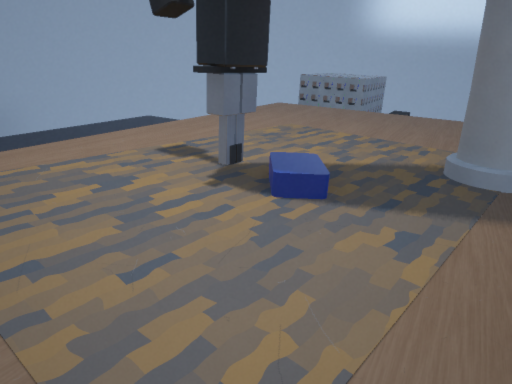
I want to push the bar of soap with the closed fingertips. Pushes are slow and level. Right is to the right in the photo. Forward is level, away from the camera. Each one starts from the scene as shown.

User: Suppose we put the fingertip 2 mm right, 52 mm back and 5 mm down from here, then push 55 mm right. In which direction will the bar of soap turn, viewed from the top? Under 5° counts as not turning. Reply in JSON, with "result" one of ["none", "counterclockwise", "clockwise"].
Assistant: {"result": "counterclockwise"}

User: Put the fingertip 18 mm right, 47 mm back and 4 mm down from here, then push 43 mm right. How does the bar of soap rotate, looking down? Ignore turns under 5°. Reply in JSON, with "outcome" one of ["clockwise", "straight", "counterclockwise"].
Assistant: {"outcome": "counterclockwise"}

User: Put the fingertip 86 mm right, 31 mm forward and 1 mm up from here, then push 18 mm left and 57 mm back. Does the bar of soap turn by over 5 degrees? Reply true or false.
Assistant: false

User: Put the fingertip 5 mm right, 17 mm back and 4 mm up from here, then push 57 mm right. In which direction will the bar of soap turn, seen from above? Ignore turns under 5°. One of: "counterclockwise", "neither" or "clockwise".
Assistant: clockwise

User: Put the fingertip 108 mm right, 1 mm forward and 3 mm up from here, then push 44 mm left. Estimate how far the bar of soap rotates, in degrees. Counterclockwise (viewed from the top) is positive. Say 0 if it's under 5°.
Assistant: 37

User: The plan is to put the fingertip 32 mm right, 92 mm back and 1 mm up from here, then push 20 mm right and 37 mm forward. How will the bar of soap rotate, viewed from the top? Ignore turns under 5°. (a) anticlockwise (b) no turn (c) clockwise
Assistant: b
